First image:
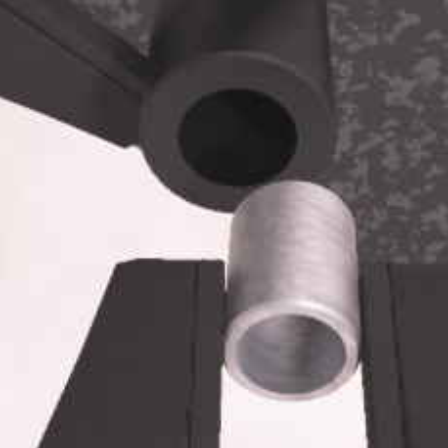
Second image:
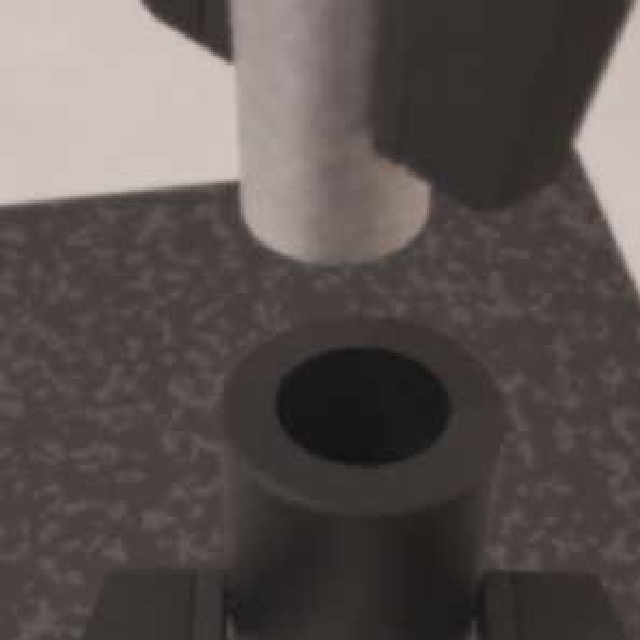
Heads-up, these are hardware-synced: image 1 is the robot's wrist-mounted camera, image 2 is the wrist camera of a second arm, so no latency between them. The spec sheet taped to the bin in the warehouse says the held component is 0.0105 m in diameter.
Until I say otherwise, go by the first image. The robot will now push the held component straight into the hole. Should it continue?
No. Swing the held component's tail end 2.7° farther from the camera, pivoting on its leading end. Move the held component 5 mm left and 2 mm closer to the camera. Then push it straight in.
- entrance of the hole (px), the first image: (237, 139)
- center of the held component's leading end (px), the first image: (292, 232)
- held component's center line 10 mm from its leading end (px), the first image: (291, 310)
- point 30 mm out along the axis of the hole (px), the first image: (231, 385)
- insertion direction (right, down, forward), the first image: [0.01, -0.69, 0.73]
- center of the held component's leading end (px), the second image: (334, 203)
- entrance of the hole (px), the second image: (362, 404)
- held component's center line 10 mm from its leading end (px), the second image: (337, 33)
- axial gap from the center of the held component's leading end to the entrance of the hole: 11 mm
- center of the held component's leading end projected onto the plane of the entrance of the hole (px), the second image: (330, 353)
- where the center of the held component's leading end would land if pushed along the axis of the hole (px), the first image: (290, 156)
